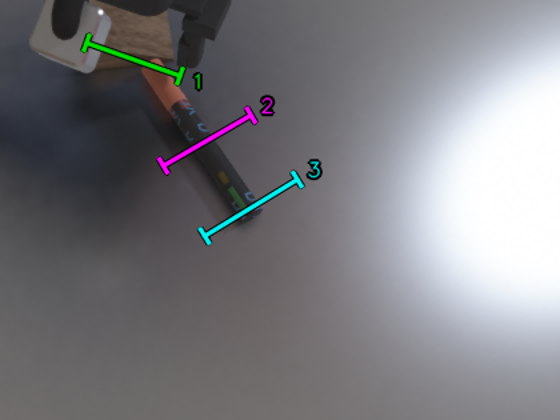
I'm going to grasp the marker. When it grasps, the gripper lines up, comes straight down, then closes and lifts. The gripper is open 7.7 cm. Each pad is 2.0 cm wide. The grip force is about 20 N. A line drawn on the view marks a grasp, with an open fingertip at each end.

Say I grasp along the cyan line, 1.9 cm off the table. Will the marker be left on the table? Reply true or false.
true
